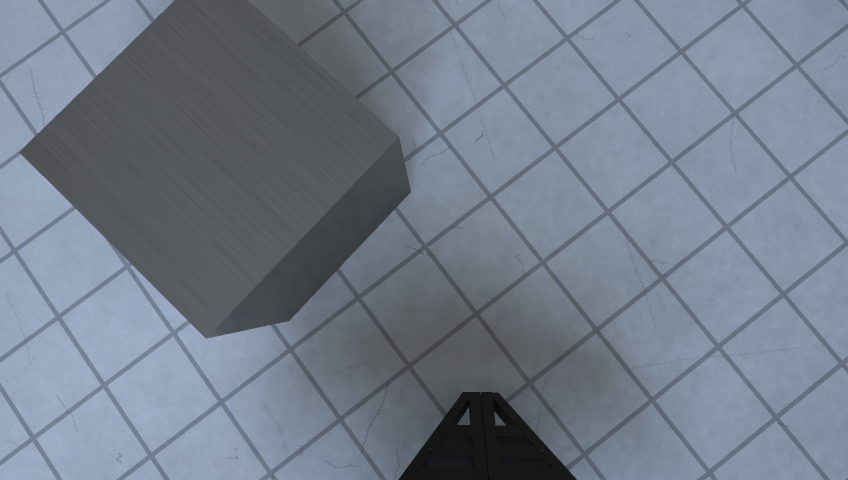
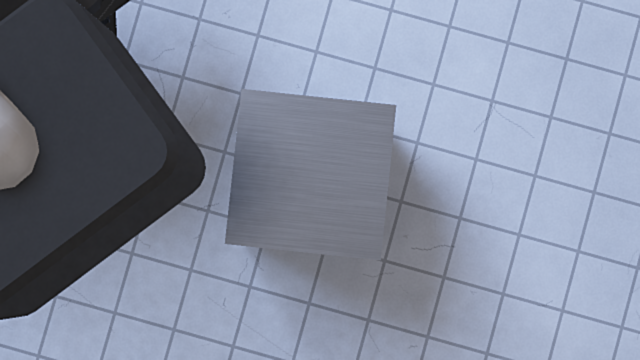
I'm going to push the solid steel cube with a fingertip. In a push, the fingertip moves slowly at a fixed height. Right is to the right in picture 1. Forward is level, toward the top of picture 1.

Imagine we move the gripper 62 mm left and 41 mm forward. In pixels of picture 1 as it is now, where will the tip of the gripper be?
(244, 234)

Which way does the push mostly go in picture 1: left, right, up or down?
left

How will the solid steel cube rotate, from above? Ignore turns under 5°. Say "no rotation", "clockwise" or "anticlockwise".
clockwise

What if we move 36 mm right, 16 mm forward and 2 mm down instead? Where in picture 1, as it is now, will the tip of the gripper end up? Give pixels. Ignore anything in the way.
(618, 331)

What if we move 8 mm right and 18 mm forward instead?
(509, 324)
